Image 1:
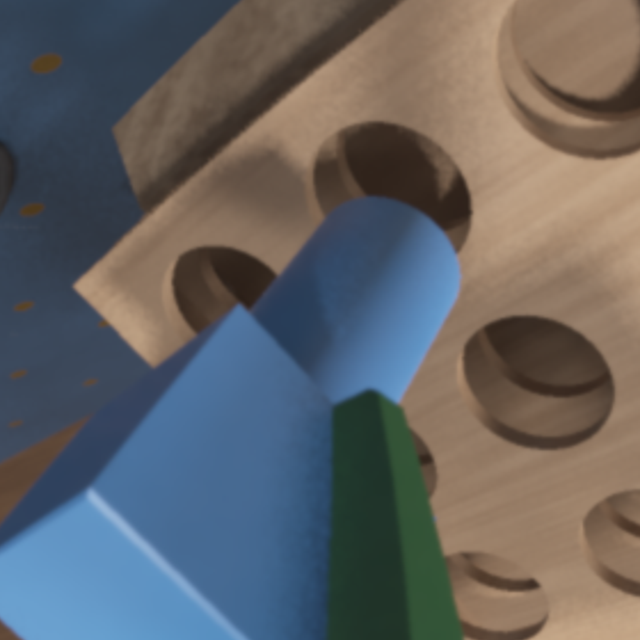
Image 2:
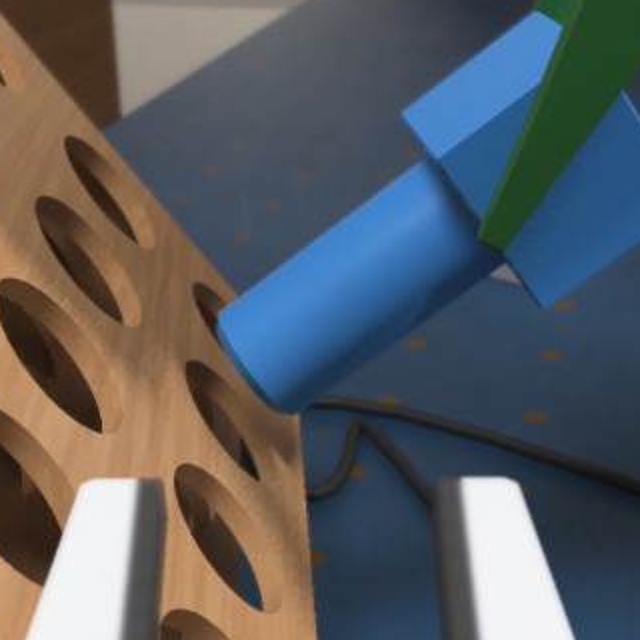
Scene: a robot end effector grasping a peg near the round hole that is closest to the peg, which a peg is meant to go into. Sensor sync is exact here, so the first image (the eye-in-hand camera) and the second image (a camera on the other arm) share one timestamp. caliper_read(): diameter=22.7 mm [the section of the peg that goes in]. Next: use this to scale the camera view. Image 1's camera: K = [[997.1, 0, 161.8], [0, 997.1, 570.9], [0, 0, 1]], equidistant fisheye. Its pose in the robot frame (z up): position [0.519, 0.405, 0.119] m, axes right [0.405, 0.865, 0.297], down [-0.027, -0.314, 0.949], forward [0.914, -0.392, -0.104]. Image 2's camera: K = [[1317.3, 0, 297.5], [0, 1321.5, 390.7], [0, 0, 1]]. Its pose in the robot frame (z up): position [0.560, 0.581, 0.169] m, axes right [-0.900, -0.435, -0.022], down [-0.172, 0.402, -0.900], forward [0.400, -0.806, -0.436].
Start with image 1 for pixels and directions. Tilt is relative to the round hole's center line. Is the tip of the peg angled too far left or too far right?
Too far right
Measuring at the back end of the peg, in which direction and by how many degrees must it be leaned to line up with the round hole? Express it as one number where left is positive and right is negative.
-2°
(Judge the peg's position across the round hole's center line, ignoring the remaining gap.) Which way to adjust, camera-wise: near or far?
Near.
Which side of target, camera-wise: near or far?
Far.
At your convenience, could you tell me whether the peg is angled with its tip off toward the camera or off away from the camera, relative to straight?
Toward
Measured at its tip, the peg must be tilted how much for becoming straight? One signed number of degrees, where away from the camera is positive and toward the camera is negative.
+4°
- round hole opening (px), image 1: [387, 202]
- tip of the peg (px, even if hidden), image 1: [390, 258]
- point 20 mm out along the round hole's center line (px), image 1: [347, 262]
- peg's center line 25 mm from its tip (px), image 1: [327, 352]
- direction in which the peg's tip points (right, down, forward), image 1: [0.49, -0.70, 0.52]
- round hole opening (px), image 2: [231, 421]
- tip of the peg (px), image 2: [249, 369]
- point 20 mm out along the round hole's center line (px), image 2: [320, 359]
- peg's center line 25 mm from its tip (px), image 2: [362, 286]
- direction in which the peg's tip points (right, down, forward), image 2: [-0.80, 0.58, 0.17]
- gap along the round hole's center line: 9 mm
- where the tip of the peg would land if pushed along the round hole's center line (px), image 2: [212, 396]
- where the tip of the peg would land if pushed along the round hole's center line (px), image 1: [405, 233]
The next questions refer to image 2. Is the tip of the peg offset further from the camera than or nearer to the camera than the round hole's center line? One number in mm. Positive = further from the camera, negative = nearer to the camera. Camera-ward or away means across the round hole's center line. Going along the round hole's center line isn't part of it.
-1
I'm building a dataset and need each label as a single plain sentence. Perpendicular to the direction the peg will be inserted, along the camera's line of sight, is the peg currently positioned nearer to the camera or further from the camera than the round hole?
It is positioned nearer to the camera.
